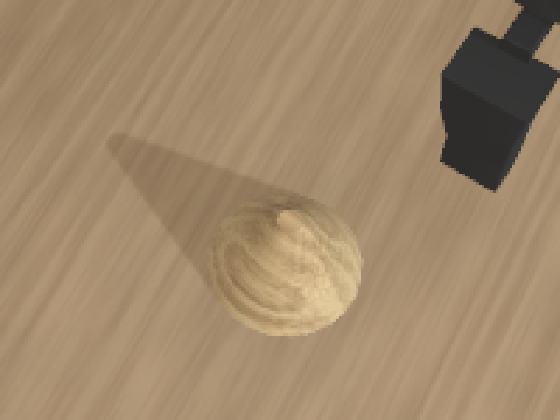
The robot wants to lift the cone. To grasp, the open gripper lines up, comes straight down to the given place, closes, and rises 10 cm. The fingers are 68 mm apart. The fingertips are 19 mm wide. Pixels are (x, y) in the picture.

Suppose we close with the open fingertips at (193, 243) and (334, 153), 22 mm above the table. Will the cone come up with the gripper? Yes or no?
No
